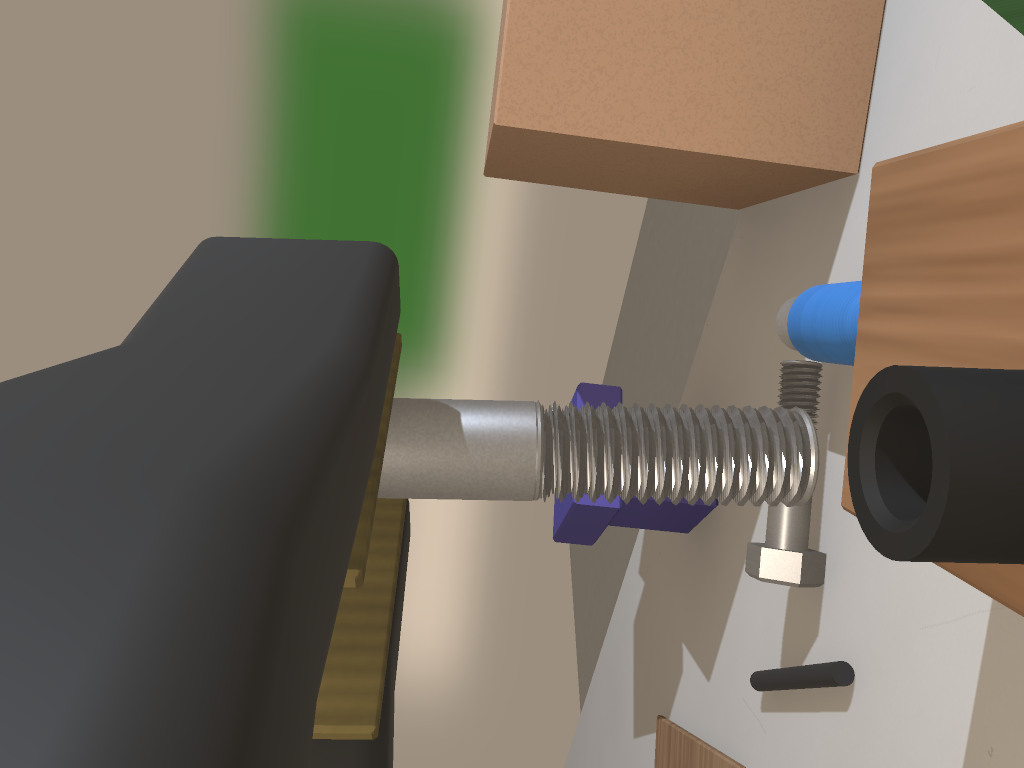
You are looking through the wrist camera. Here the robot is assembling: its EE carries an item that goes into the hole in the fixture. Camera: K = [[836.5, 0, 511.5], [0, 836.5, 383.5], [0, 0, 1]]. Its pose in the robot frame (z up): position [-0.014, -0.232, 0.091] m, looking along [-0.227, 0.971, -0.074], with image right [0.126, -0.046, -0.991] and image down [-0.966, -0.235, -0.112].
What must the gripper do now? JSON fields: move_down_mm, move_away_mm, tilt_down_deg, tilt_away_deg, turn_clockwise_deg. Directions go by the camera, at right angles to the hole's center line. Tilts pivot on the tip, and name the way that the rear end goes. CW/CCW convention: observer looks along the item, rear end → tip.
{"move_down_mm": 0.2, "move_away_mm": -0.2, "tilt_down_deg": 0, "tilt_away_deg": -2, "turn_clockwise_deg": 0}

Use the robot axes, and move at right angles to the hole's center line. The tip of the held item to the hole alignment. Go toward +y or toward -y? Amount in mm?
0 mm

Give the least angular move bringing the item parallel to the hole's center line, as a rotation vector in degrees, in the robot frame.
[1, 1, 0]

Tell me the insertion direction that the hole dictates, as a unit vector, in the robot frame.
[0.08, 0.01, -1.00]

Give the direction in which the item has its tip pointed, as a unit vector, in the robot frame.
[0.09, -0.02, -1.00]

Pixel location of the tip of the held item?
[800, 456]

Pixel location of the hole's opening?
[892, 462]

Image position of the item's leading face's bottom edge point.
[801, 505]

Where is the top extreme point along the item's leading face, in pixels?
[800, 408]

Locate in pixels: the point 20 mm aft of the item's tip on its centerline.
[598, 452]

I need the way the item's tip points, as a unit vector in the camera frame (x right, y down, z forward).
[1.00, 0.02, 0.04]

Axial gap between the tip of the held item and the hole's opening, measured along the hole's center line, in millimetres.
9 mm

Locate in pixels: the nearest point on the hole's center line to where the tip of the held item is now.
[801, 459]

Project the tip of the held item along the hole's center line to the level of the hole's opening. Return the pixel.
[891, 459]
